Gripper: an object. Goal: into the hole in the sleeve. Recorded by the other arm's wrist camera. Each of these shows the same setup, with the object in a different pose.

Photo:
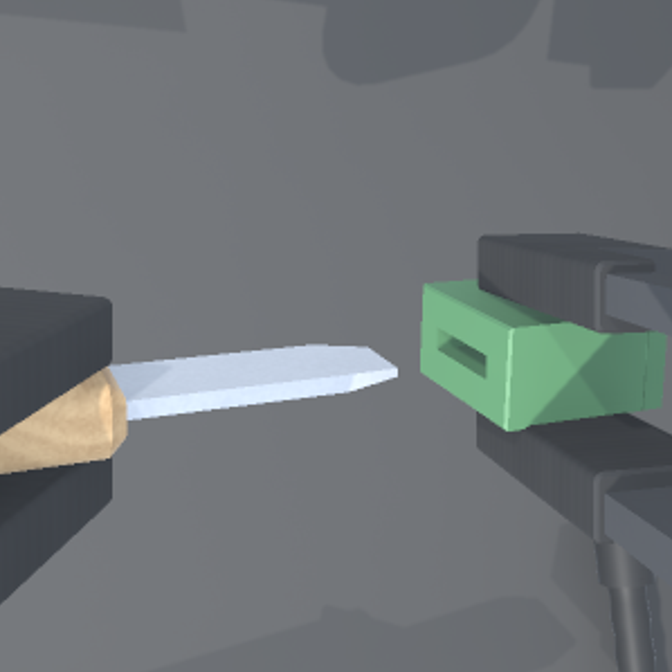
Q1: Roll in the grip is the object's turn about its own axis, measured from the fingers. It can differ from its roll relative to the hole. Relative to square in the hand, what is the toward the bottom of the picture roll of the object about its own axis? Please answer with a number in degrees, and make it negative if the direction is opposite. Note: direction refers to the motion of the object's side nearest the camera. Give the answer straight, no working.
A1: 0

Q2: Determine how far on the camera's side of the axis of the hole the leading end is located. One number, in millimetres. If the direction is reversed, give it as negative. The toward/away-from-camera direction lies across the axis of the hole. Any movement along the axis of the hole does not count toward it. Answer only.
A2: 0.0

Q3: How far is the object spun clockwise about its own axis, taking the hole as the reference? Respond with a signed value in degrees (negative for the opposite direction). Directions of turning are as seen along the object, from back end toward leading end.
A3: 0
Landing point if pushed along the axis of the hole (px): (460, 352)

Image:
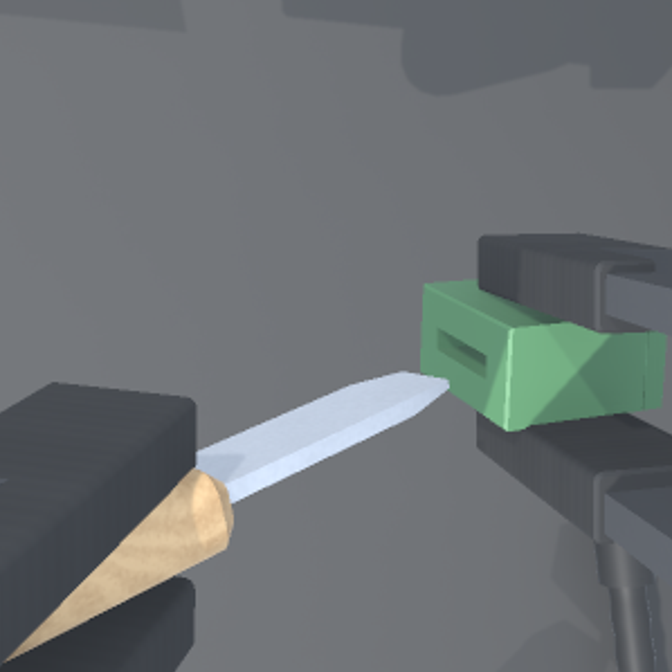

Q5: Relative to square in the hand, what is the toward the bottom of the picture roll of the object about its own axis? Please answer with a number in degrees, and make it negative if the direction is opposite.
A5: -10

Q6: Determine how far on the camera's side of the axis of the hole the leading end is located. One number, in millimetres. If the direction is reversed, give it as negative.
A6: +2.4

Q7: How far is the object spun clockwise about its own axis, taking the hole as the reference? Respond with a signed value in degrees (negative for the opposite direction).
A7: -9
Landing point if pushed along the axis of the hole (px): (471, 373)

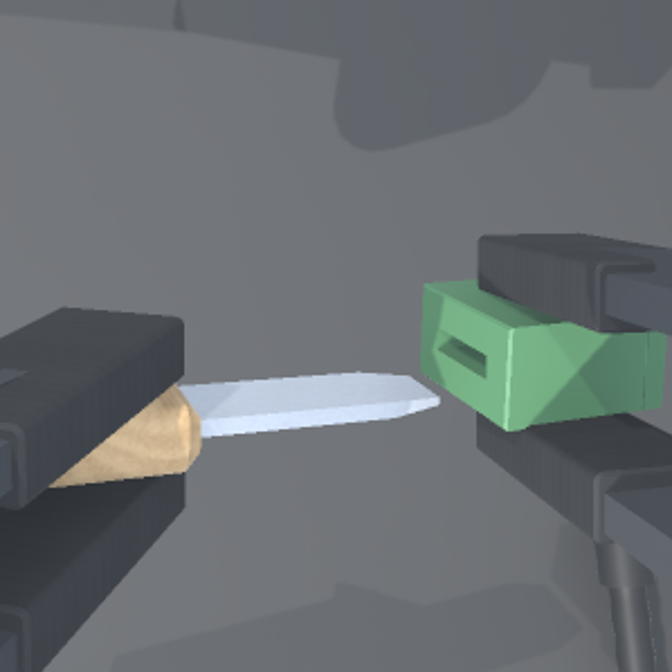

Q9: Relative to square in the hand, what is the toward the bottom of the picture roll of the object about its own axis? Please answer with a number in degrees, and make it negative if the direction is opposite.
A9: 0

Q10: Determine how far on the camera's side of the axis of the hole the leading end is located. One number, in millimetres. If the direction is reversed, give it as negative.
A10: -9.3

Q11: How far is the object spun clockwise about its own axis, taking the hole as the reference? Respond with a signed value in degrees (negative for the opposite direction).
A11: 0
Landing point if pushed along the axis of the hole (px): (435, 388)
